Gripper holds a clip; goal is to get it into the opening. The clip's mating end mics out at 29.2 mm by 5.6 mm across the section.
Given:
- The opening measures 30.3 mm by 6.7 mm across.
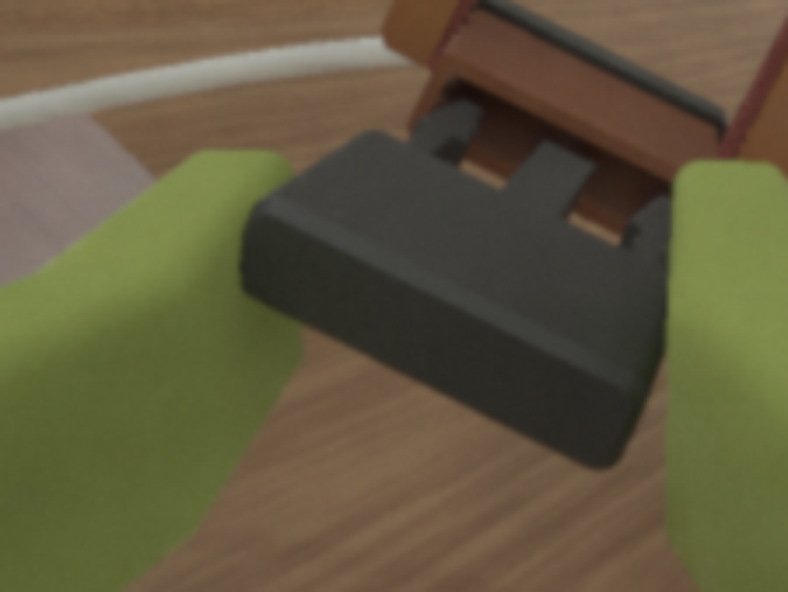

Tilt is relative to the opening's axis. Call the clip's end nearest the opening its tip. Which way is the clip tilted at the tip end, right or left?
Right
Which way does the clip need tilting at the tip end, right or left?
Left
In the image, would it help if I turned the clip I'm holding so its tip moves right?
No
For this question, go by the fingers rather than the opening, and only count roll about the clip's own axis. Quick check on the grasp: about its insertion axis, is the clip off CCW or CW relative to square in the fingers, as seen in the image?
CW
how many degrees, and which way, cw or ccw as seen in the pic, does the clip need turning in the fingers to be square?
22° ccw
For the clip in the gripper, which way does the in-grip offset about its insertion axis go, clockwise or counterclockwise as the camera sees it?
clockwise
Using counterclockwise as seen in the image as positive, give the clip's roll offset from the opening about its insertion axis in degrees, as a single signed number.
4
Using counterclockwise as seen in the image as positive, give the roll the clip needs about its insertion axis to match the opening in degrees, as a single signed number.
-4
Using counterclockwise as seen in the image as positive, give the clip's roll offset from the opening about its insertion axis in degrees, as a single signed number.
4
